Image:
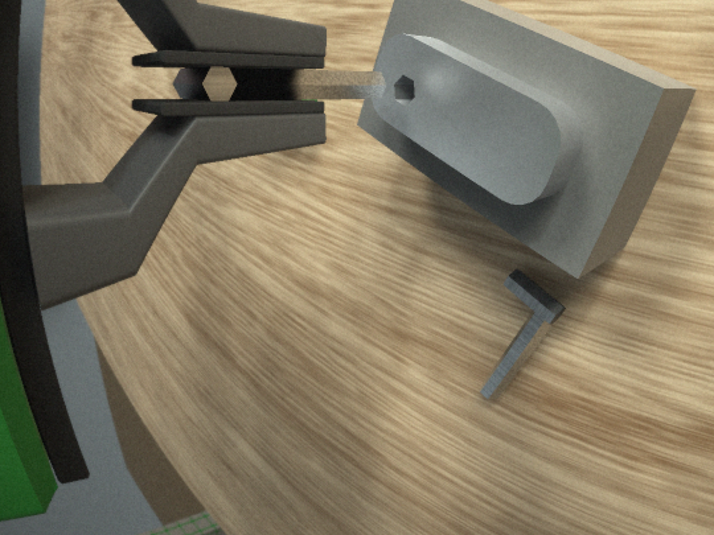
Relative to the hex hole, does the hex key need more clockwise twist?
Yes.

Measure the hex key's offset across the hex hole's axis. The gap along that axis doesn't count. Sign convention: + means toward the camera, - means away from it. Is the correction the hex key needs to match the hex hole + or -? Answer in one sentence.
The correction is +.

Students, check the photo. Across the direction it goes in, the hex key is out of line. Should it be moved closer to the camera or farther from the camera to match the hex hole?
Closer

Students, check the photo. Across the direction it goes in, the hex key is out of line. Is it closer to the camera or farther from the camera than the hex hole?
Farther

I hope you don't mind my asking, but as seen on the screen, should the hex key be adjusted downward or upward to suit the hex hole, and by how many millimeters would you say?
Downward, 1.1 mm

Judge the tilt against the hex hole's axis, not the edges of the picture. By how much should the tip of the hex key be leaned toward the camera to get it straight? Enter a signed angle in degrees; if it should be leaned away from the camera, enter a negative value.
-2.3°

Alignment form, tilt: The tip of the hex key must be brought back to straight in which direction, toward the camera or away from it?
The tip must be brought back 2.3° away from the camera.

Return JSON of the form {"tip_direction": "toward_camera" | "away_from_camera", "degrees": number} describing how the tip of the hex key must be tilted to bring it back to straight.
{"tip_direction": "away_from_camera", "degrees": 2.3}
